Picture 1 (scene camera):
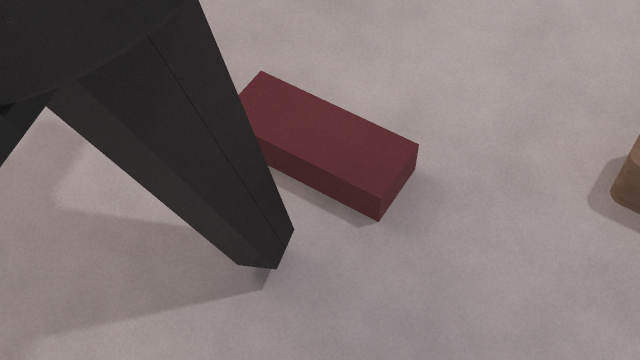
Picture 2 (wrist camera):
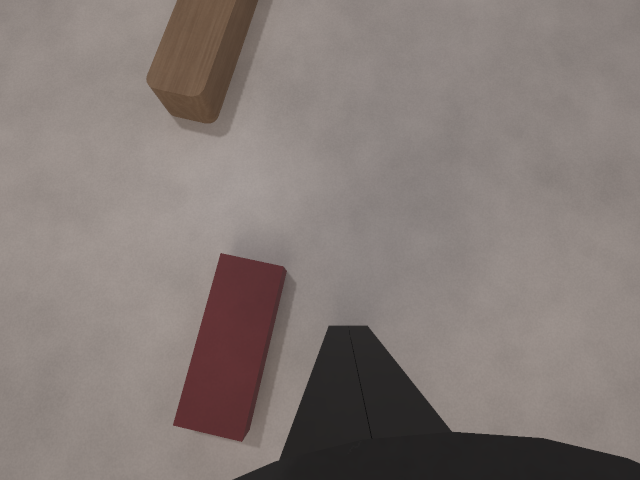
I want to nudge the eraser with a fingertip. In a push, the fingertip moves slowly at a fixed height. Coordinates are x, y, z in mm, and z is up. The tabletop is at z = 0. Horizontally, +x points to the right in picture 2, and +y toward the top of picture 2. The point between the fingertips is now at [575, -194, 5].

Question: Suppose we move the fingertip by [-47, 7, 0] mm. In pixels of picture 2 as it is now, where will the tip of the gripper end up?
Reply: [223, 322]

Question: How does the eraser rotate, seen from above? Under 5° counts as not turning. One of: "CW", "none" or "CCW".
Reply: CCW

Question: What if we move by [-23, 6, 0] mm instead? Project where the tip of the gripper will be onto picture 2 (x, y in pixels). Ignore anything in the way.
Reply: [286, 325]

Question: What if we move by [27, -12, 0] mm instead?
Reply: [421, 376]
